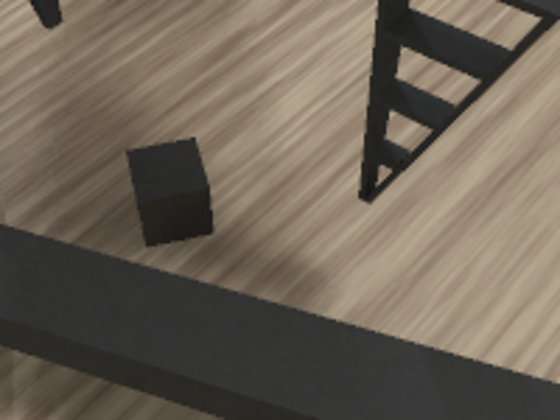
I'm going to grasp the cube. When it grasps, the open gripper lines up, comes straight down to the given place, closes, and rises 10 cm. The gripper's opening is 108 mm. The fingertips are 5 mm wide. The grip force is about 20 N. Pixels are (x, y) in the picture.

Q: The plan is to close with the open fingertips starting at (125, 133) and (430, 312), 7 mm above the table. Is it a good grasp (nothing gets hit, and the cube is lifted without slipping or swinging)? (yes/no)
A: no
